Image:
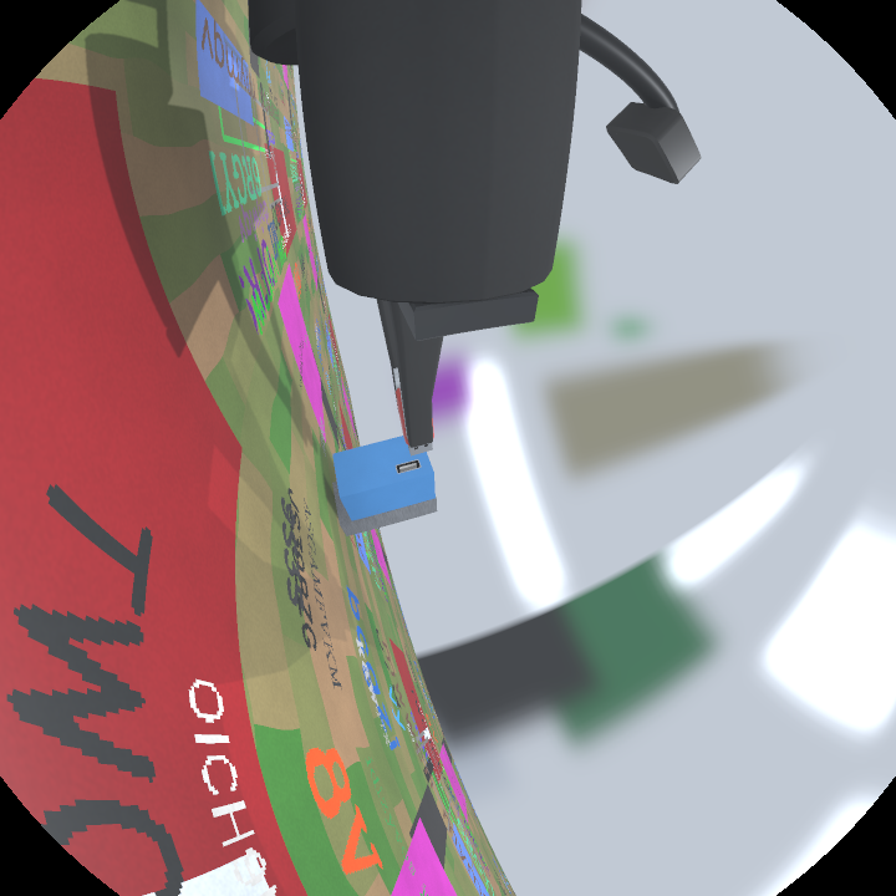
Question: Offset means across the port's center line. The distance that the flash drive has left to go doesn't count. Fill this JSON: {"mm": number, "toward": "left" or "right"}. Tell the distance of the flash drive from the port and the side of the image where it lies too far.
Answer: {"mm": 8, "toward": "right"}

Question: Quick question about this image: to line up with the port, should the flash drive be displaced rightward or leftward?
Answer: It should be displaced leftward.

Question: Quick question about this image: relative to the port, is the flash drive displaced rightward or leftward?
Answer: It's displaced rightward.

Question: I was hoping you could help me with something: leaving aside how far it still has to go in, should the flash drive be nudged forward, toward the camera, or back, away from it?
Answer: forward

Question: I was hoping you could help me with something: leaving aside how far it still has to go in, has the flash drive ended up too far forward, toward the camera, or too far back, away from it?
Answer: back
